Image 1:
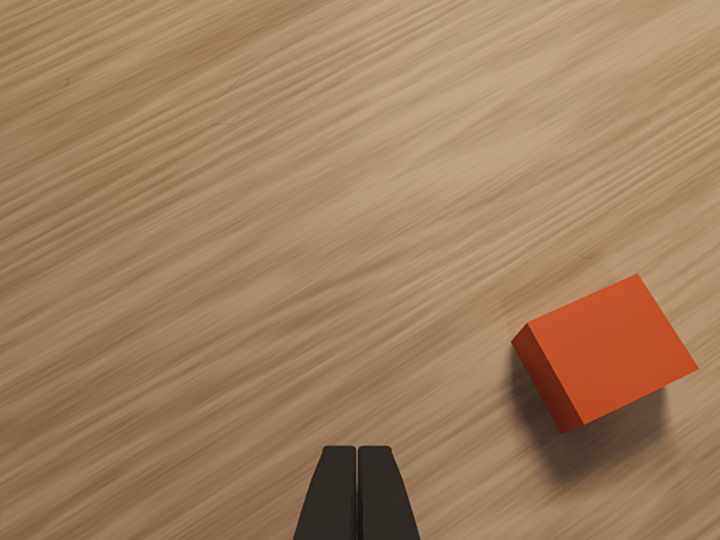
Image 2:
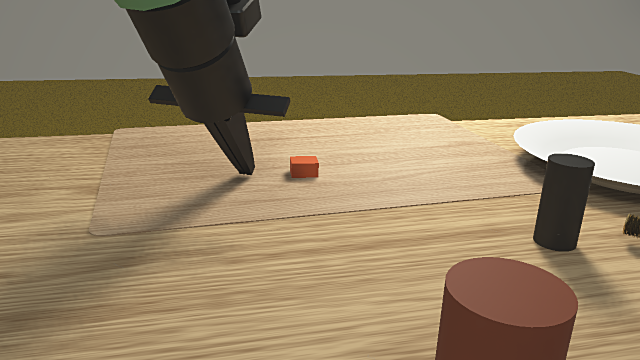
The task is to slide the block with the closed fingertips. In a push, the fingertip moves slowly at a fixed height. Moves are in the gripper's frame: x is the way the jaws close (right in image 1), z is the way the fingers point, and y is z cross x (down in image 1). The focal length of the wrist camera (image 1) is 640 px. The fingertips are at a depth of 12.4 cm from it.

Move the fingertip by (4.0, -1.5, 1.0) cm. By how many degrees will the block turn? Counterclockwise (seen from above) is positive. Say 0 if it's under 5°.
0
